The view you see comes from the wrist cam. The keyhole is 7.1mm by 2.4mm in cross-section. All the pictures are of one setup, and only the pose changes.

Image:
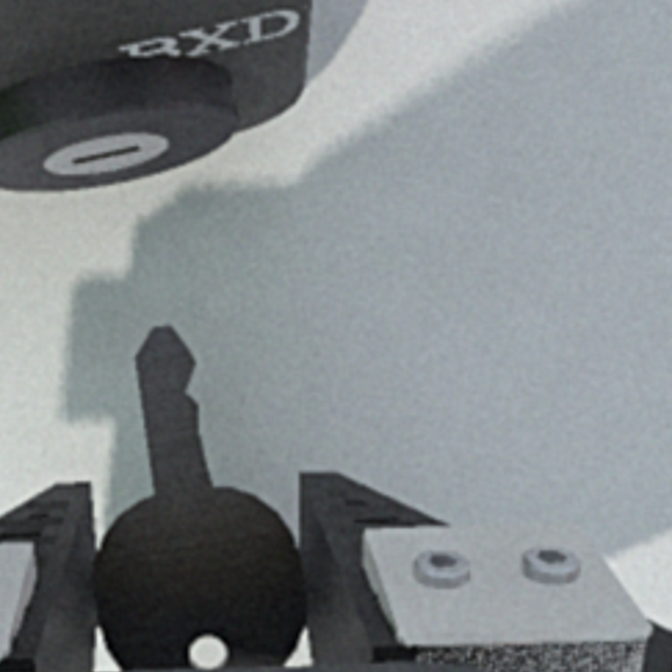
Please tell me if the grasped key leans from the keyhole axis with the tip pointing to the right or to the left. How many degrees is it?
Right, 2°
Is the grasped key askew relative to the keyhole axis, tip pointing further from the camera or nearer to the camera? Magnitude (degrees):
Further, 1°
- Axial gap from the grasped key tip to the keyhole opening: 18 mm

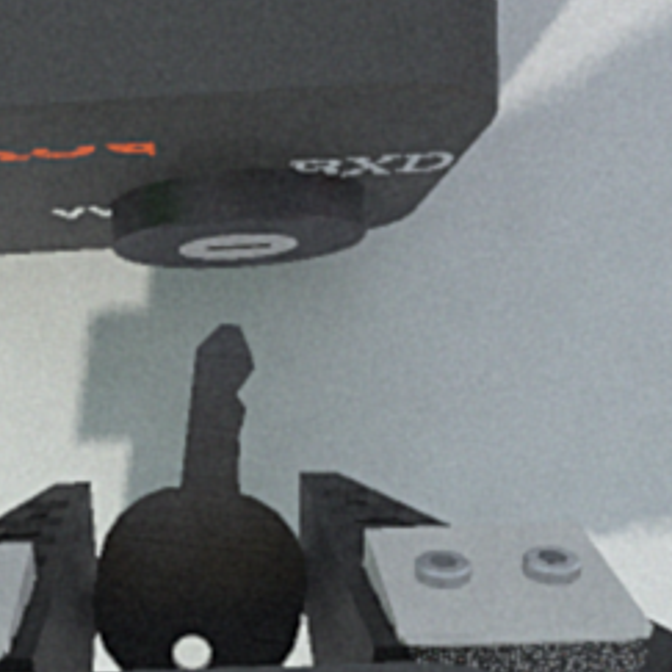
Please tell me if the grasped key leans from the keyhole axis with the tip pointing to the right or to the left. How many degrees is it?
Right, 9°
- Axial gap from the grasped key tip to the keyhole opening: 8 mm

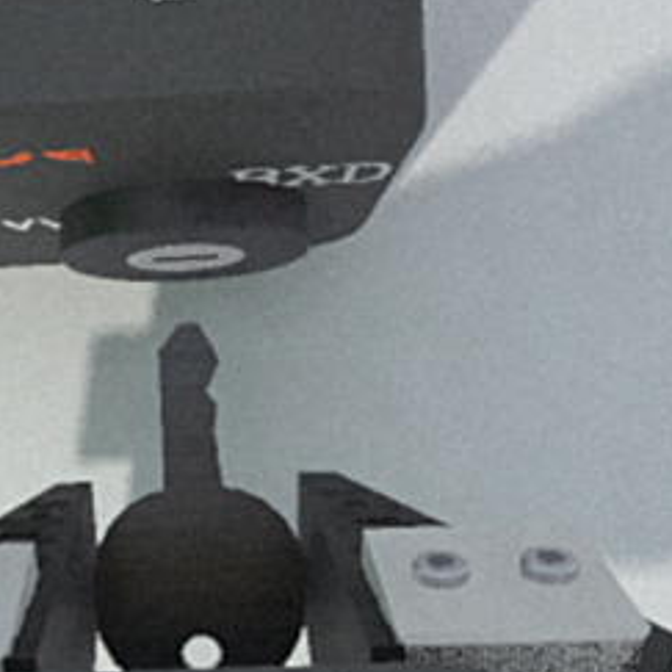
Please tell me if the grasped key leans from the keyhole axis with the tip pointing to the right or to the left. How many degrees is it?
0°
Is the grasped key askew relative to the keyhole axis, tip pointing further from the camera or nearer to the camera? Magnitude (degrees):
0°
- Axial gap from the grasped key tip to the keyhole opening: 7 mm

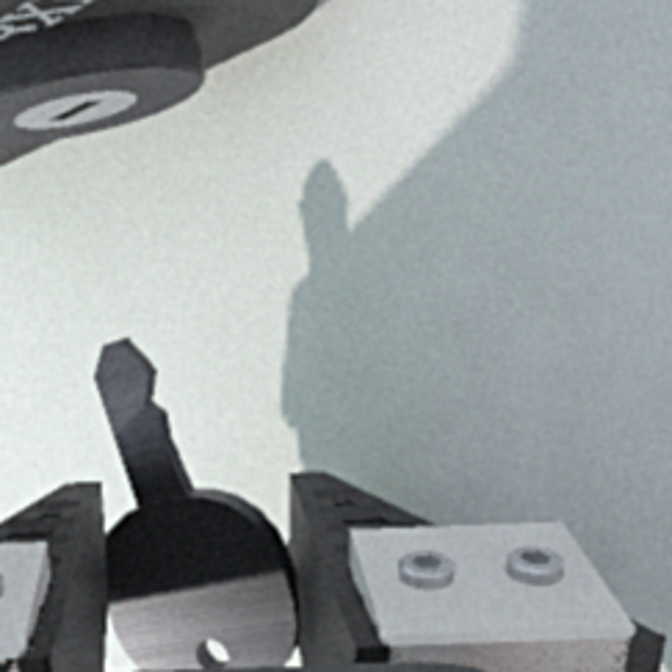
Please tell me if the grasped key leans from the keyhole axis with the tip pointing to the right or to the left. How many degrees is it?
Left, 7°
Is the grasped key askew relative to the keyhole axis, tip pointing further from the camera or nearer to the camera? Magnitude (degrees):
Nearer, 1°
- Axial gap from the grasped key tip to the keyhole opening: 24 mm

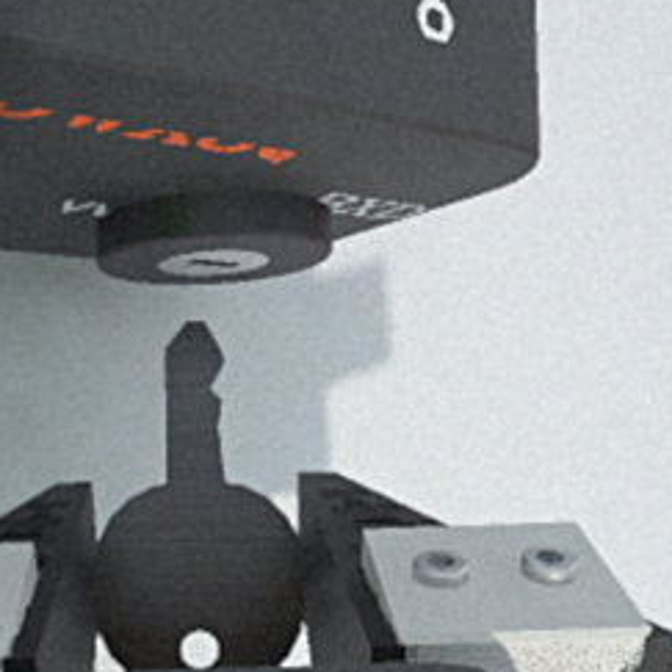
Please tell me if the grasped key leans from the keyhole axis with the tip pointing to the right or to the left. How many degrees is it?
Right, 1°
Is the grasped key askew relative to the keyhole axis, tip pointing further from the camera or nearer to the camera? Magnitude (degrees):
Further, 5°
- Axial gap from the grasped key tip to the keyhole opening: 8 mm

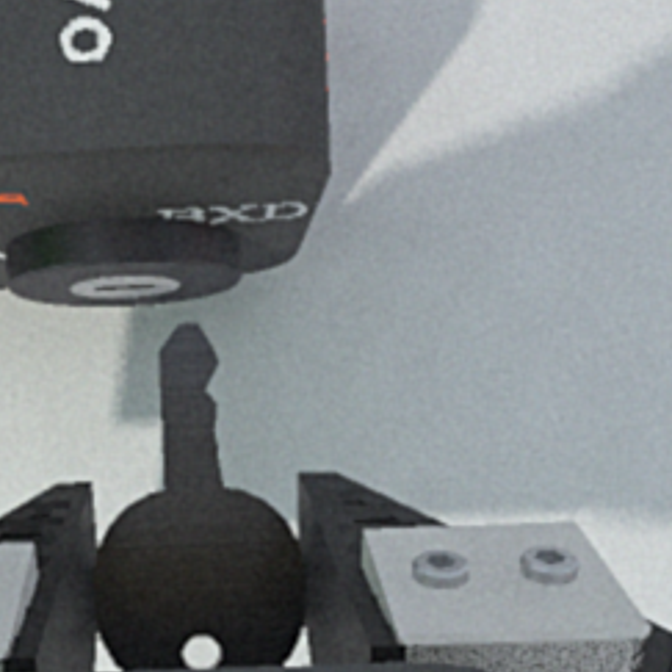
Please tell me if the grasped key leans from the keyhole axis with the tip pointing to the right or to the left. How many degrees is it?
0°
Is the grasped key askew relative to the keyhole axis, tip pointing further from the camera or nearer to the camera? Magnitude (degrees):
0°
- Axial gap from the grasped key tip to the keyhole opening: 6 mm

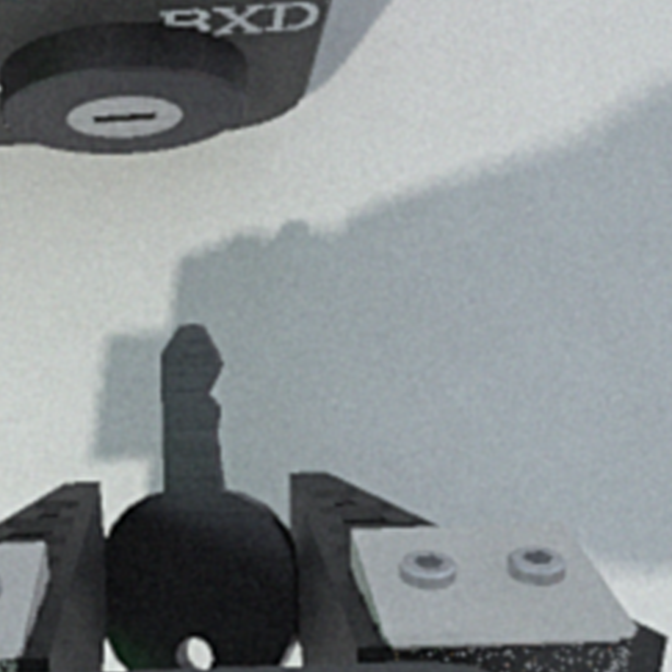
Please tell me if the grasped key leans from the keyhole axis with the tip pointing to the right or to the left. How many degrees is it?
Right, 1°
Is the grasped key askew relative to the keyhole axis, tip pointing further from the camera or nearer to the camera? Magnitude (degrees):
Nearer, 3°
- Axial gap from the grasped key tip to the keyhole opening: 24 mm

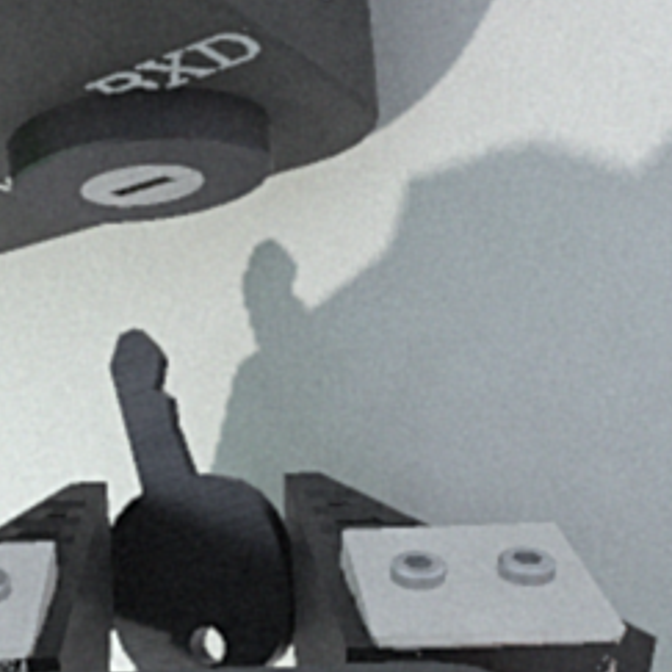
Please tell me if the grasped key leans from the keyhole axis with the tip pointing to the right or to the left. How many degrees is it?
Left, 9°
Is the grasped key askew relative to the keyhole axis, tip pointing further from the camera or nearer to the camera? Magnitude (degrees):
Further, 6°
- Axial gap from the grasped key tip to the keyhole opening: 13 mm
